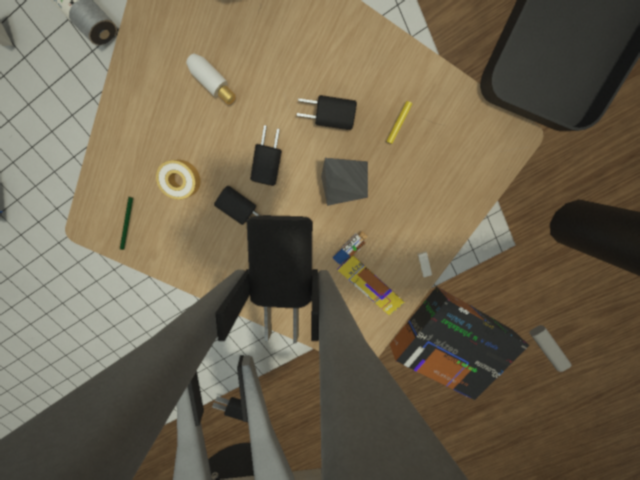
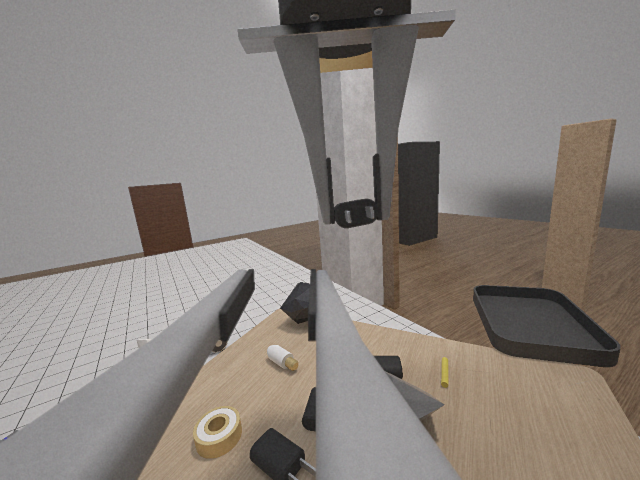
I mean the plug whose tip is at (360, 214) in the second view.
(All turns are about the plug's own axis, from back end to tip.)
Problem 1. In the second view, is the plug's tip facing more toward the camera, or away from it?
toward
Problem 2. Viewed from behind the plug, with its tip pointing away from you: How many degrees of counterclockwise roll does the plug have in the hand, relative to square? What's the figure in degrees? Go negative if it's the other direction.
-7
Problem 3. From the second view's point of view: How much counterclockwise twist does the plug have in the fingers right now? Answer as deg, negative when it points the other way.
7
